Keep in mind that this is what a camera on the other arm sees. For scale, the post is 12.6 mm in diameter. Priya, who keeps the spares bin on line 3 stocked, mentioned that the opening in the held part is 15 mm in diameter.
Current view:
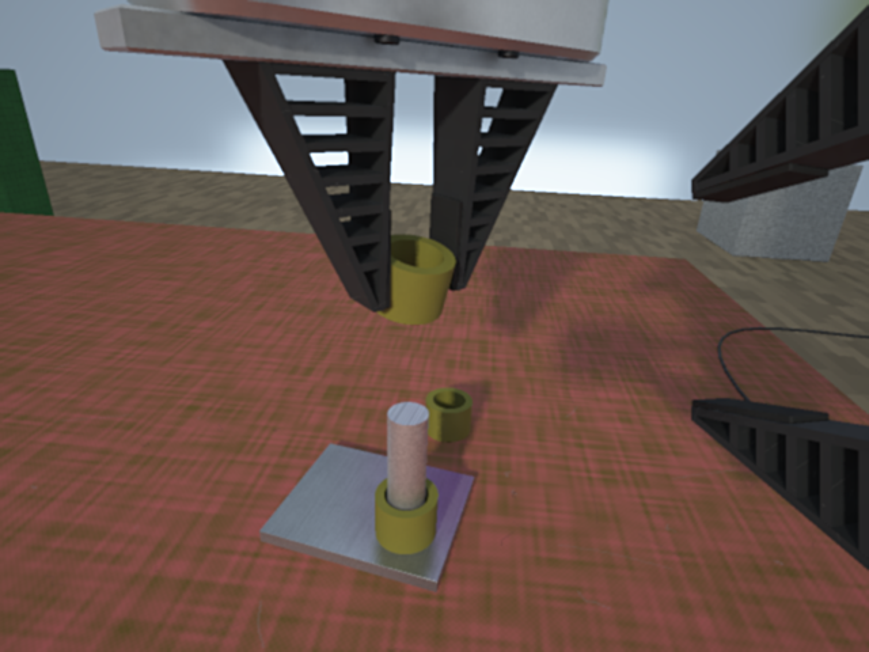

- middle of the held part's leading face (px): [405, 303]
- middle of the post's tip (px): [408, 413]
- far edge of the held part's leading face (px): [407, 283]
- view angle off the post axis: 56 degrees
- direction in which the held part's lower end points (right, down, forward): [-0.22, 0.80, 0.57]
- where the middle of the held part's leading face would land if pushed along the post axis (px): [403, 410]
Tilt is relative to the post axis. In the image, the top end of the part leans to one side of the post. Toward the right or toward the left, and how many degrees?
Toward the right, 9°
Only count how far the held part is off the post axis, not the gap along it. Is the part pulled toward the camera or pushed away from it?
pushed
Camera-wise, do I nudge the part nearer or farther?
nearer
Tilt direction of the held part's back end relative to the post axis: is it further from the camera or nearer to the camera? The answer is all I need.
nearer
